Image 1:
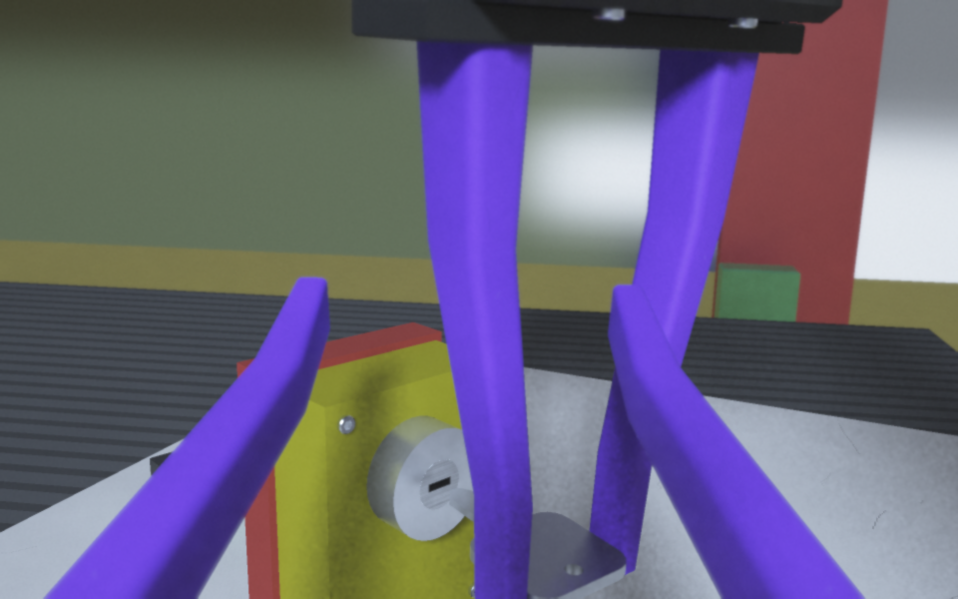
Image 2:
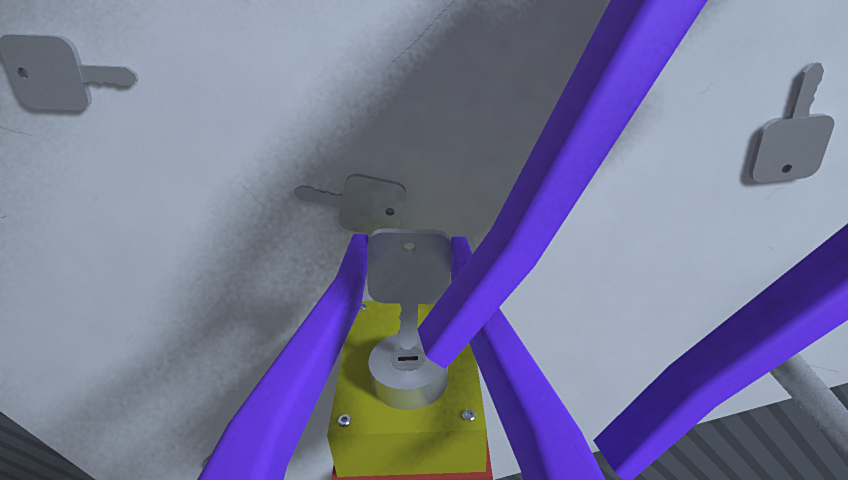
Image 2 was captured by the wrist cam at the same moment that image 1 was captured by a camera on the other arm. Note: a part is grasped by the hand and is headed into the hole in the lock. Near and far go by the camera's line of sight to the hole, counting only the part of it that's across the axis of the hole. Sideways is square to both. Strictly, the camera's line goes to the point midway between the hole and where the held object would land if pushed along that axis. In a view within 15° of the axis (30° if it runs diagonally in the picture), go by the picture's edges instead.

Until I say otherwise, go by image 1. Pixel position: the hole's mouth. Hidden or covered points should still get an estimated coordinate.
x=439, y=484
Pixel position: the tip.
x=453, y=492
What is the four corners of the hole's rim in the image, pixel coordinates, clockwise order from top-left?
x=428, y=484, x=450, y=476, x=450, y=484, x=428, y=492
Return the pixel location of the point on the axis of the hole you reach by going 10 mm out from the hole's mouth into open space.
x=466, y=498
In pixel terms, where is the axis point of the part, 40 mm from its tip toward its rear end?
x=565, y=569
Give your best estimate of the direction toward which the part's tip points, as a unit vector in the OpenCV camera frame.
[-0.62, -0.26, 0.74]
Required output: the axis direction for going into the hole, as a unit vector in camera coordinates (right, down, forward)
[-0.69, -0.19, 0.70]
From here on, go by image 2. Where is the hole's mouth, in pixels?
x=407, y=358
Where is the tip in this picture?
x=407, y=347
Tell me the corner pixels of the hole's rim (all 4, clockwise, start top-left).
x=398, y=356, x=417, y=356, x=417, y=360, x=397, y=361
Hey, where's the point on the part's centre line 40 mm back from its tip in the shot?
x=409, y=252
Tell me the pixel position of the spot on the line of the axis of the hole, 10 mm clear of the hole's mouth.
x=405, y=338
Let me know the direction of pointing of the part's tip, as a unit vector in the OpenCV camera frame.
[-0.03, 0.88, 0.48]
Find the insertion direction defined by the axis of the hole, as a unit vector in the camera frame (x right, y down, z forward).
[0.07, 0.85, 0.53]
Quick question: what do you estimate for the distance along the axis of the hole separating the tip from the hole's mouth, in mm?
5.4 mm
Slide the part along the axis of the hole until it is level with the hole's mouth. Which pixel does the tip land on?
x=408, y=358
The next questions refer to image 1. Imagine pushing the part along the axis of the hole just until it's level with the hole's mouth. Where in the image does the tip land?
x=439, y=484
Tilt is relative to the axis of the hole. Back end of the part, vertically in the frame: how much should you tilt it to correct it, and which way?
6°, up
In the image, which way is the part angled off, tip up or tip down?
Tip up
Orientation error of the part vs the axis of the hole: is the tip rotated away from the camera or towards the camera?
away
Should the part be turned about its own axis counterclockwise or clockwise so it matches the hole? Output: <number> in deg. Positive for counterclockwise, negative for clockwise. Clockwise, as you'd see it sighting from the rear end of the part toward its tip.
0
